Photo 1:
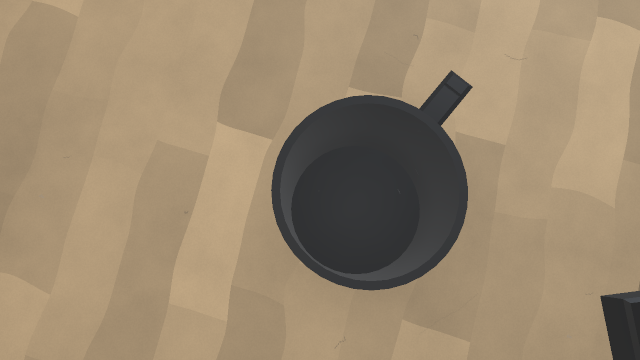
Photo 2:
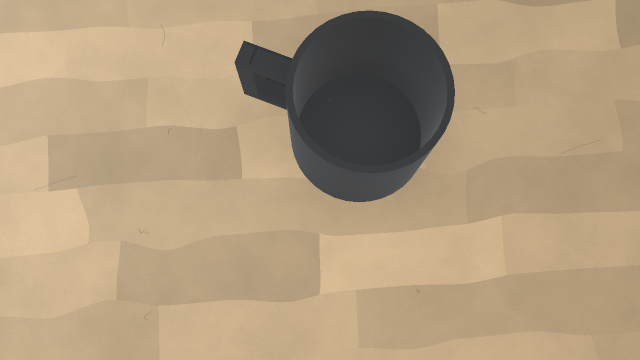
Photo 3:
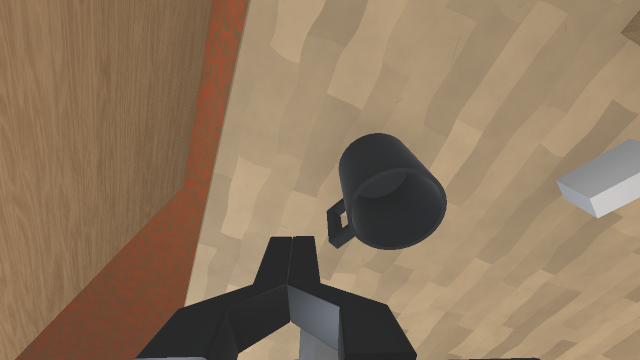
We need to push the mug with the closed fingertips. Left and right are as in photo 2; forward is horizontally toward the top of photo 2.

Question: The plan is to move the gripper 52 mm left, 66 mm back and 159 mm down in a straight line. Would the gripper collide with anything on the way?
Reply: Yes.
